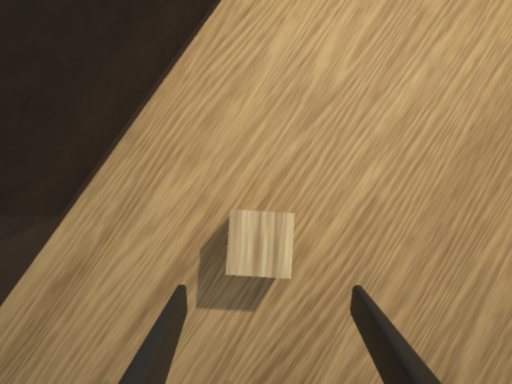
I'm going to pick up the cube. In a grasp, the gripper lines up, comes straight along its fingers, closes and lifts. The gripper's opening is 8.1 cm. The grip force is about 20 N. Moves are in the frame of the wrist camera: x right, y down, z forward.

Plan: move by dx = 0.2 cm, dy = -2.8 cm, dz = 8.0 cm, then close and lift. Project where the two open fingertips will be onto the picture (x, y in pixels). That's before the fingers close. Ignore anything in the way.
(213, 223) and (319, 224)

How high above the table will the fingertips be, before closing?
4.2 cm

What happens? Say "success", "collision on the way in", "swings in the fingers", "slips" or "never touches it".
success

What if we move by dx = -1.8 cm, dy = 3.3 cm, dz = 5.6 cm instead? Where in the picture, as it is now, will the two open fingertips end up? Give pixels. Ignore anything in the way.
(179, 317) and (298, 318)

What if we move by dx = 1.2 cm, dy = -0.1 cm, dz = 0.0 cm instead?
(211, 295) and (375, 296)

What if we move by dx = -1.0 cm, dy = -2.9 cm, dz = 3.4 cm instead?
(184, 230) and (317, 231)

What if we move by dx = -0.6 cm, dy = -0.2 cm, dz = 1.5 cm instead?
(182, 284) and (331, 285)

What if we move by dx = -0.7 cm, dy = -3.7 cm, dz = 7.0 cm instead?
(199, 212) and (310, 213)

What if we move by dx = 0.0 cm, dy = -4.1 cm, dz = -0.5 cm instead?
(184, 214) and (354, 216)

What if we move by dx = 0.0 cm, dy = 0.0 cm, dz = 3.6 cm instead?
(200, 277) and (332, 277)
